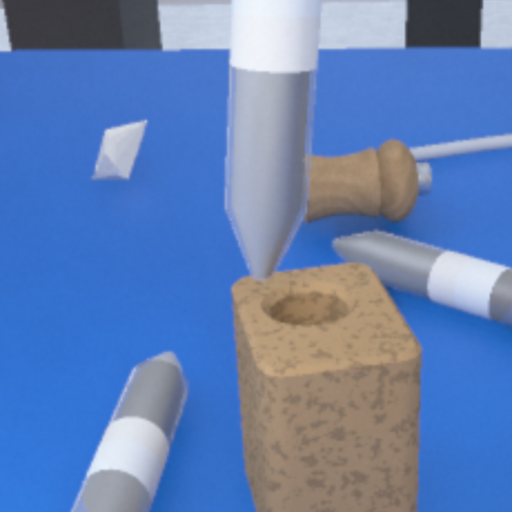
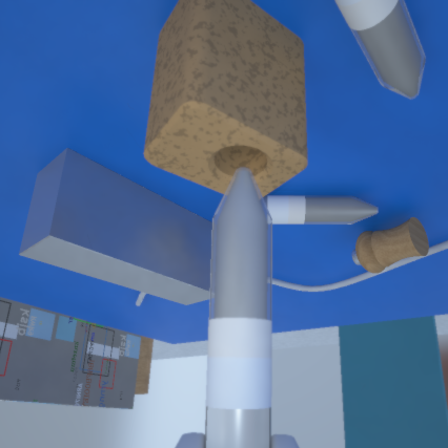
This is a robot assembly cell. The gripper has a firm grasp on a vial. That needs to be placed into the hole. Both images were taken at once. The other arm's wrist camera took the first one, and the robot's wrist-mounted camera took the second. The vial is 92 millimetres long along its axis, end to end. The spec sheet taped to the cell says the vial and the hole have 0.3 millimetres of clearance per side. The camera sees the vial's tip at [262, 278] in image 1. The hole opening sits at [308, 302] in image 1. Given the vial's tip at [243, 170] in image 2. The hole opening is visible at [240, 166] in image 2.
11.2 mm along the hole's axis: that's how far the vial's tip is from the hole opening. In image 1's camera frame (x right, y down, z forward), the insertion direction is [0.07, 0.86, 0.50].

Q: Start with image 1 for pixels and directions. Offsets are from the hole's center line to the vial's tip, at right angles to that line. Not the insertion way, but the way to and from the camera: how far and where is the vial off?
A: 9 mm too close to the camera
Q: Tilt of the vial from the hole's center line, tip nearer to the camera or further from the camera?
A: nearer
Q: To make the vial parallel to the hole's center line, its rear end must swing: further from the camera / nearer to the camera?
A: nearer
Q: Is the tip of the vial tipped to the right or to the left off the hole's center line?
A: left
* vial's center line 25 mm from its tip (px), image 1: [268, 166]
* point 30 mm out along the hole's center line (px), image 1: [304, 181]
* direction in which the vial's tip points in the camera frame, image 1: [-0.03, 0.91, 0.41]
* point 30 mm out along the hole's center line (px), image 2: [238, 245]
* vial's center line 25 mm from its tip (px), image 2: [241, 249]
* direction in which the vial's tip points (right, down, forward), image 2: [0.02, -0.98, 0.19]
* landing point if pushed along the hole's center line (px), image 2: [244, 140]
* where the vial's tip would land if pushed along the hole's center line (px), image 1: [264, 322]
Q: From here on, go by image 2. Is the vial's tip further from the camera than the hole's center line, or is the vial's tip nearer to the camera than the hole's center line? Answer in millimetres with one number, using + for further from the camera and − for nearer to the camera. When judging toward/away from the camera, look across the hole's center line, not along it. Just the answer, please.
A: -14
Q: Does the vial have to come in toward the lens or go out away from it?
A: out
